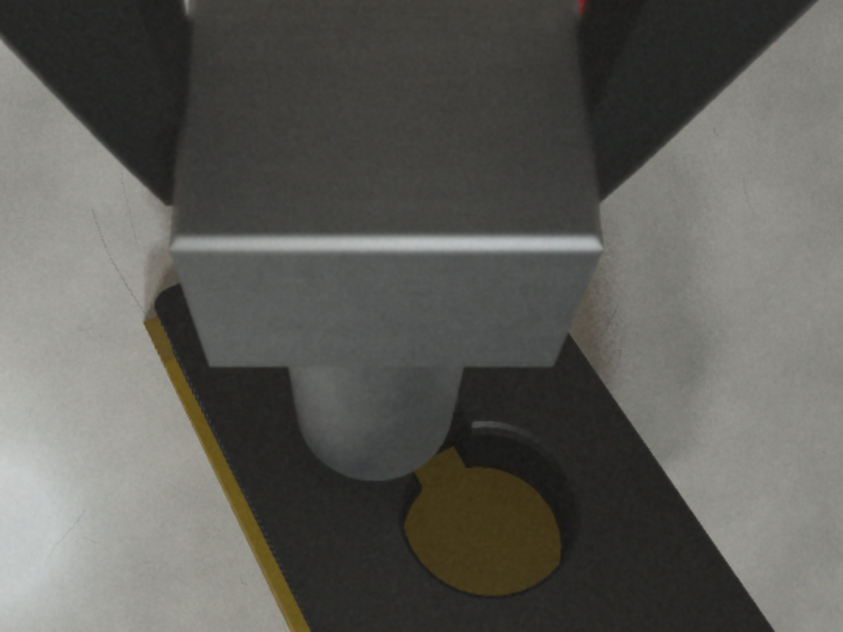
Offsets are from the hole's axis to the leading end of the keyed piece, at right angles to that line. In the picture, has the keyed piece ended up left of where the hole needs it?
Yes
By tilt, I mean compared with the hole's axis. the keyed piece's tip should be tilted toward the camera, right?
yes
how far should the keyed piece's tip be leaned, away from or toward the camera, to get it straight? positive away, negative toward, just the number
-3.6°
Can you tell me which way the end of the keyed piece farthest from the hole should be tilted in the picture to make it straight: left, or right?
Left
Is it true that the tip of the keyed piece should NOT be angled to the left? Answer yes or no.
yes
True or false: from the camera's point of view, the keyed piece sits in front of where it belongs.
False
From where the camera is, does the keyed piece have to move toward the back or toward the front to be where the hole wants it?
front
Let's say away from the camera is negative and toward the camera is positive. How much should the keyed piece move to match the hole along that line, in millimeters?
+17.5 mm
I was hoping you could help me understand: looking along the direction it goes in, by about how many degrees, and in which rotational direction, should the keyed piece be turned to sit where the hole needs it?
27.9° counterclockwise
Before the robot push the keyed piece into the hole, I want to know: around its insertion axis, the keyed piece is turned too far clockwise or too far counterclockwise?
Too far clockwise
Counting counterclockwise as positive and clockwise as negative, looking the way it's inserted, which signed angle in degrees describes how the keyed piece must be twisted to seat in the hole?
27.9°
